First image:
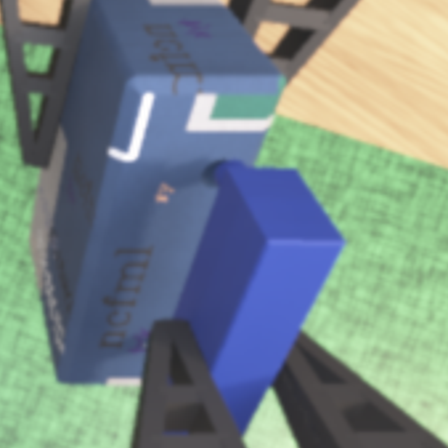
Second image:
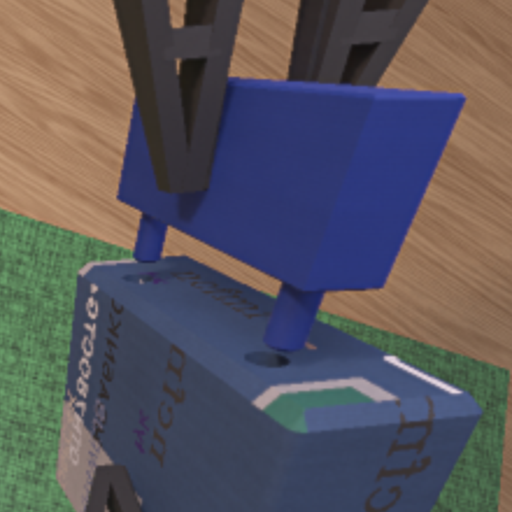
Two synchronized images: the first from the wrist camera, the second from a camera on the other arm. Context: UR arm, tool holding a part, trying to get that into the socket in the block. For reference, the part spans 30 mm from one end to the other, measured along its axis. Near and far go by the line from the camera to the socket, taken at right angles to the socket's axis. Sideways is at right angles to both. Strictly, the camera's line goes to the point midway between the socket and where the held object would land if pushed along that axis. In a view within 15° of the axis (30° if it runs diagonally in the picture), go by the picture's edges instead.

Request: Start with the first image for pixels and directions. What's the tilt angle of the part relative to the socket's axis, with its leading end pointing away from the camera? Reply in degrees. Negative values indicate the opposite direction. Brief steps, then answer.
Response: Leading end at [193, 269]
30 mm back along its center line: [238, 381]
If it were straight, that would be at [244, 384]
The difference has a component of 5.1 px toward the camera
At about 3.72 px/mm, that's 5.1 / 3.72 = 1.4 mm
Its rear end leans asin(1.4 / 30) = 3° that way, so its leading end points away from the camera
=> 3

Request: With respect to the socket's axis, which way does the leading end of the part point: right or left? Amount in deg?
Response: right, 1 degree

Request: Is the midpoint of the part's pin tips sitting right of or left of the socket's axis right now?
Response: right

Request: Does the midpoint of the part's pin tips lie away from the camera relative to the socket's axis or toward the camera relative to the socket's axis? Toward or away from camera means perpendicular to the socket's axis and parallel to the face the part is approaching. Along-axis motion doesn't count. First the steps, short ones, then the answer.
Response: The first image: leading end at [193, 269], socket at [184, 267]
The second image: leading end at [202, 296], socket at [191, 312]
Let g be the gap along the axis, d the offset away from the first image's camera, and s the offset to the right in the first image
s ≈ 1.4 mm
In the first image it looks 1.0 mm out along the axis: 0.69 g + 0.72 d = 1.0
In the second image it looks 1.1 mm across the axis (right is positive): -0.89 d - 0.45 s = 1.1
Solving: g = 3.5 mm, d = -1.9 mm
=> toward
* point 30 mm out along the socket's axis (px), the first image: [231, 378]
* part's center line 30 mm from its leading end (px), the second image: [260, 85]
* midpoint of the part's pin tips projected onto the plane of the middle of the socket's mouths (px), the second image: [197, 316]
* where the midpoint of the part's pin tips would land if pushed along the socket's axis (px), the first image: [188, 258]
